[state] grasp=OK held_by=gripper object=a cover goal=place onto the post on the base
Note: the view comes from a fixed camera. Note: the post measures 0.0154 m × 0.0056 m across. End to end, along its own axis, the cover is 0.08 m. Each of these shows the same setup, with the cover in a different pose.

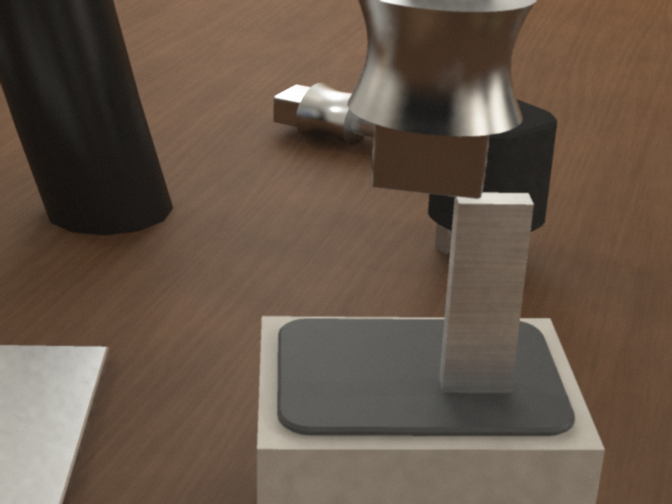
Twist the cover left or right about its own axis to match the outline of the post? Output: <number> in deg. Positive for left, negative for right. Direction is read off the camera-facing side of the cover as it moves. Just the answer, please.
-13
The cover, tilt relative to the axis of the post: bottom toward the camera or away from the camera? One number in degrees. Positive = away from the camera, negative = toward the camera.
4
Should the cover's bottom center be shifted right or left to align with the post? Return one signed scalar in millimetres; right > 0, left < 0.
13.7
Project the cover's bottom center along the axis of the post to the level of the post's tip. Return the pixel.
(427, 196)

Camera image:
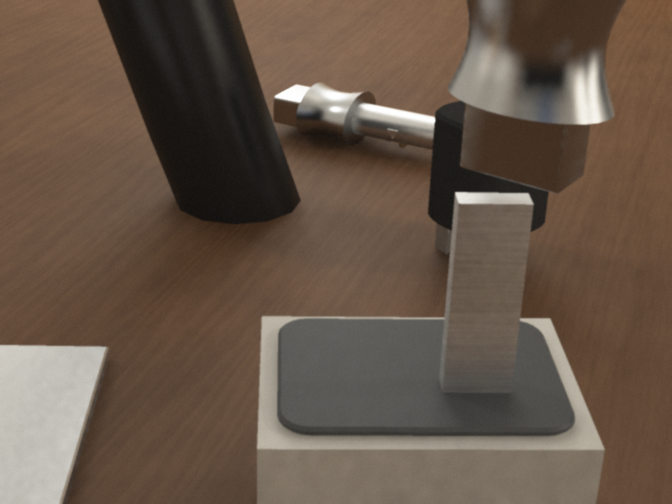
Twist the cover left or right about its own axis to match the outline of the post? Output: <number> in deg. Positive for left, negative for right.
-37
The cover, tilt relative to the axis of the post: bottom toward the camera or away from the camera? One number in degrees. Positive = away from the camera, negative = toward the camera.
0
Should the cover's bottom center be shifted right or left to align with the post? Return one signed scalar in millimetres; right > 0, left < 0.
-4.9
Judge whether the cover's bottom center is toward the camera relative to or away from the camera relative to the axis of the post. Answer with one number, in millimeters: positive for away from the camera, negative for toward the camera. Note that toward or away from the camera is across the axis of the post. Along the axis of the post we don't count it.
1.4
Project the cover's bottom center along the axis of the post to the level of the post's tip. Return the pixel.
(518, 198)

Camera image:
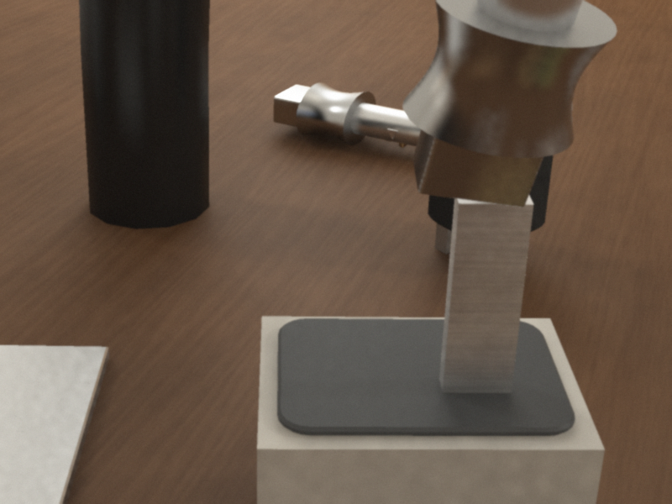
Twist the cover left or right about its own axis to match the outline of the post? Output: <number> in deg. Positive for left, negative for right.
2
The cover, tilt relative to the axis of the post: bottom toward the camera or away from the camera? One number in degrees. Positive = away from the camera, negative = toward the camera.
12
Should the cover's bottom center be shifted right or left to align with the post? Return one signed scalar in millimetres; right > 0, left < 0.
5.6
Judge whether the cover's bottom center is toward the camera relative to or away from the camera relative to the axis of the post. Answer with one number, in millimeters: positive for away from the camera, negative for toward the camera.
-1.1
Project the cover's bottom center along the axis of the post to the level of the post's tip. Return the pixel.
(466, 198)

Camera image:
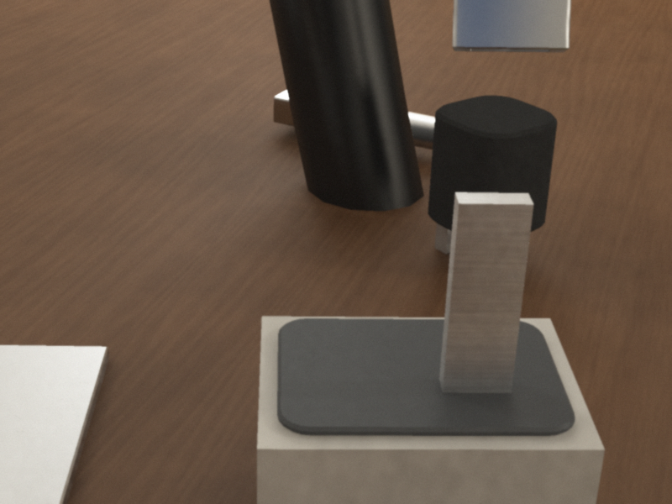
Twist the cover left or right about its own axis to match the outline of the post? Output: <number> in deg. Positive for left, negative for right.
-10
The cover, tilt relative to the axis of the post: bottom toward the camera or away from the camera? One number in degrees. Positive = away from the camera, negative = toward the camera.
-19
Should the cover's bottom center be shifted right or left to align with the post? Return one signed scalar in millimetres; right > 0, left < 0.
-0.1
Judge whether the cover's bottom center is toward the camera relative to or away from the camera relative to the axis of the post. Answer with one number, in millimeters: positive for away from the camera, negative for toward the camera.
4.8
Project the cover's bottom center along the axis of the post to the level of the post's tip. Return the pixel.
(495, 189)

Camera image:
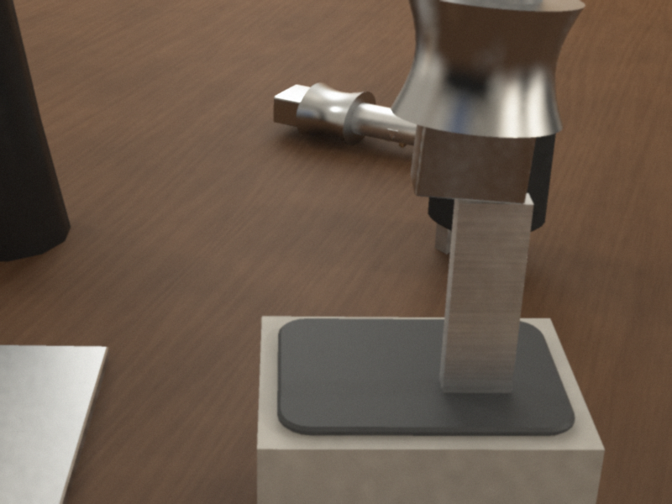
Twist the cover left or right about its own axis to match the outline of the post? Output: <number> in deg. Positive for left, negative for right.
-2
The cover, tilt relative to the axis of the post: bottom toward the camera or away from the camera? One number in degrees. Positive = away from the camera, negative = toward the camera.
-3
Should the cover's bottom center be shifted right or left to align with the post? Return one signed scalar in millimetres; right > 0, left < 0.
5.8
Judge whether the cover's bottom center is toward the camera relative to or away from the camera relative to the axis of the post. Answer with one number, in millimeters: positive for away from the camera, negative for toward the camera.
-1.2
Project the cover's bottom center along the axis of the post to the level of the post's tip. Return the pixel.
(465, 198)
